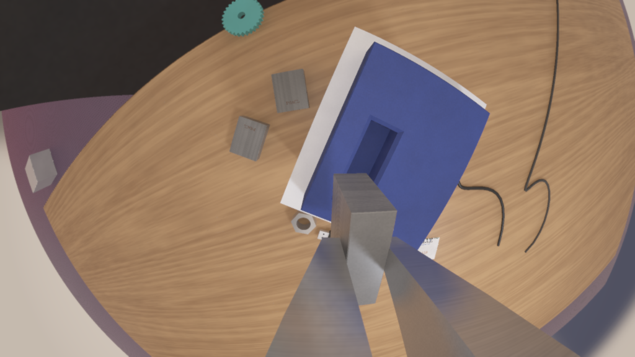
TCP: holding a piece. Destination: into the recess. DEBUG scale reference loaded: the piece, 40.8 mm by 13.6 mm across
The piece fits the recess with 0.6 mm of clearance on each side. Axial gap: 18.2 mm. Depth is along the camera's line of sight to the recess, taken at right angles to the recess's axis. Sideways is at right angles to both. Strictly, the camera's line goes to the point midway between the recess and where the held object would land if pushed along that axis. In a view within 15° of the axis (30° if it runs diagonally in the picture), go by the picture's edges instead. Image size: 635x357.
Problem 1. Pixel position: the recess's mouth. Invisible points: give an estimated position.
(367, 165)
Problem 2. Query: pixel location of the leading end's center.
(346, 217)
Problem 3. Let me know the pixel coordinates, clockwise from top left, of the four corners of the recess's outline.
(371, 120), (398, 133), (361, 207), (335, 197)
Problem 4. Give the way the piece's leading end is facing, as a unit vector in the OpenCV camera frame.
[-0.09, -0.35, 0.93]
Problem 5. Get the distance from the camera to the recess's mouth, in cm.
11.4 cm
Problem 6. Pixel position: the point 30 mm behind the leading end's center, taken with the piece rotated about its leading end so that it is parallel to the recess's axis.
(353, 259)
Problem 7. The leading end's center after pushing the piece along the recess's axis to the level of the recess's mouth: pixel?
(343, 200)
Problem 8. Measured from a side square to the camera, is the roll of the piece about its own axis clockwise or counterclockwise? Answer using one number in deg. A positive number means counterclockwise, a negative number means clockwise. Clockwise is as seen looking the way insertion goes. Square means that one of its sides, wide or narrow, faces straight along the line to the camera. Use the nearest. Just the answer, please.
-22.7
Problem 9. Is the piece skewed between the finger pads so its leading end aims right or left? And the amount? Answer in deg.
Left, 5.4 degrees
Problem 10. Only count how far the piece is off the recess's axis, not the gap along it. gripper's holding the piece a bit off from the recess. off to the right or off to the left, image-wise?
to the left
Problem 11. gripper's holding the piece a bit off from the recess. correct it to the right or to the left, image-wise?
to the right
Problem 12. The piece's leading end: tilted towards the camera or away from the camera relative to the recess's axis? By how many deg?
Towards, 5.3 degrees
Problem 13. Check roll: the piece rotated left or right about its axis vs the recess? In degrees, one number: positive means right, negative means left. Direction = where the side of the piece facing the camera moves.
-21.7
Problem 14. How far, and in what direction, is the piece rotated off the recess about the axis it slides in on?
21.7 degrees counterclockwise
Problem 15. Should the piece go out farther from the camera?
No
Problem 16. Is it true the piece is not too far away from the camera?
No
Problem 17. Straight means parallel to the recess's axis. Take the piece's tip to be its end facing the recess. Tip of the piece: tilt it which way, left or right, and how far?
5.3° to the right
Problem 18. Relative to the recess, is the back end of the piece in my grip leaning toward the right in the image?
Yes
